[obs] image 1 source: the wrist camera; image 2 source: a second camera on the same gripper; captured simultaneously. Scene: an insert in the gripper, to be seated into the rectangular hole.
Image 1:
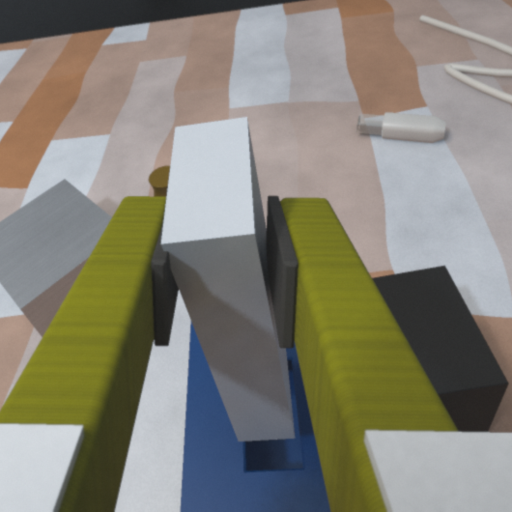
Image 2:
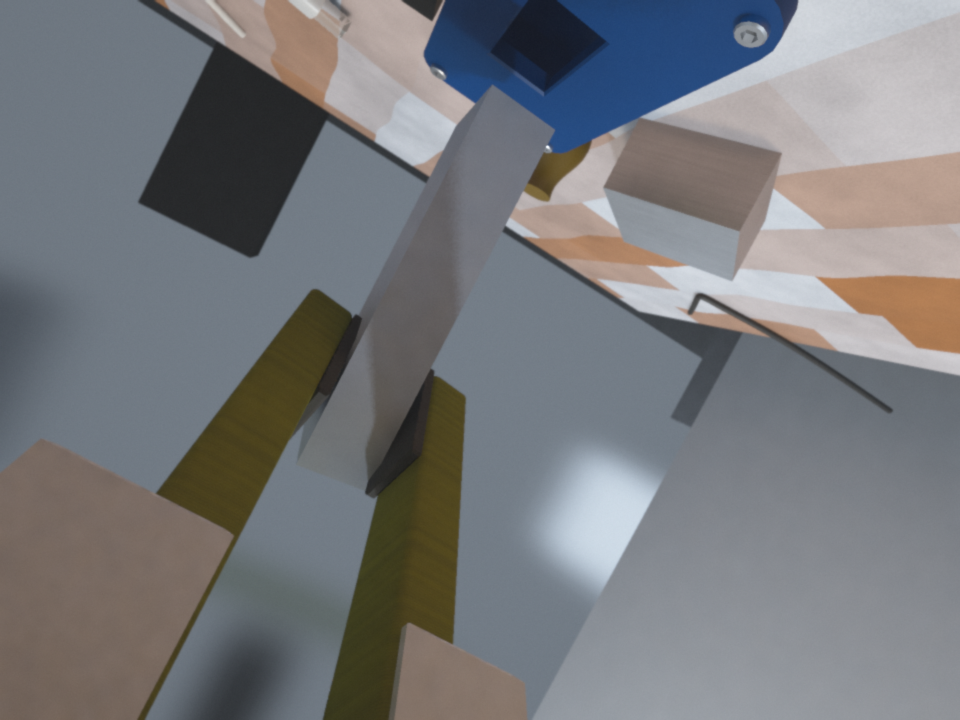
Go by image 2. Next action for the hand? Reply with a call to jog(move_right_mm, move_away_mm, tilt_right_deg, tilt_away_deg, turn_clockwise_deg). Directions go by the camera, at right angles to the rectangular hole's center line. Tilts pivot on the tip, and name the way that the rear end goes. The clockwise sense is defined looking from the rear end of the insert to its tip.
jog(0.1, 0.0, 0, 0, 0)
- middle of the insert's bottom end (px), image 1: [262, 381]
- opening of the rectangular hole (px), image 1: [270, 410]
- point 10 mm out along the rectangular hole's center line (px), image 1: [266, 395]
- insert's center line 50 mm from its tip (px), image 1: [233, 266]
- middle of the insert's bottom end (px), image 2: [500, 127]
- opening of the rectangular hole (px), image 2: [540, 49]
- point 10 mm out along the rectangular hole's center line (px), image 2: [518, 93]
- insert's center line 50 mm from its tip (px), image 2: [388, 342]
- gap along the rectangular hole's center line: 0.0177 m
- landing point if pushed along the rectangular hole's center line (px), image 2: [540, 49]
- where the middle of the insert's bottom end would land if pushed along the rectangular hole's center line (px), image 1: [270, 410]
